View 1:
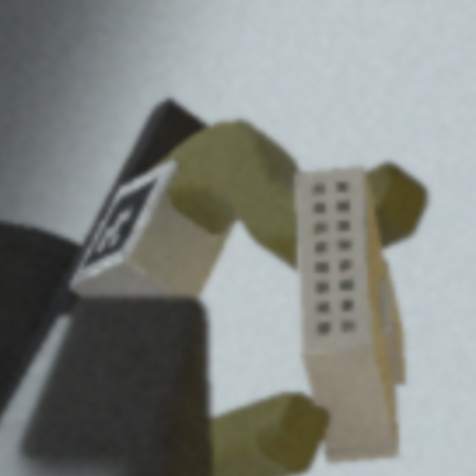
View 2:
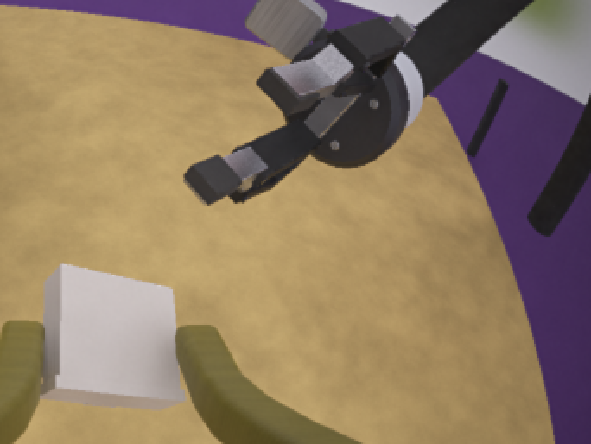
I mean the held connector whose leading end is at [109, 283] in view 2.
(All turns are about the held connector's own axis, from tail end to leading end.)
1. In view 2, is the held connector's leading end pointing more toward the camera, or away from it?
Away
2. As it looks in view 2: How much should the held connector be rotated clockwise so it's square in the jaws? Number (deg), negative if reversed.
-24
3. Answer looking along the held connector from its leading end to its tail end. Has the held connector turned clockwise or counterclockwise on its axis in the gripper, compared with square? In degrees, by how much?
Counterclockwise, 24 degrees
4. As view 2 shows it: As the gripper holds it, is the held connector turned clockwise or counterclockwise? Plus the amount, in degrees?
Clockwise, 24 degrees
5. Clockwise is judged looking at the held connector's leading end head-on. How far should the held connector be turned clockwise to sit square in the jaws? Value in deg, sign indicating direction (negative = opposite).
24
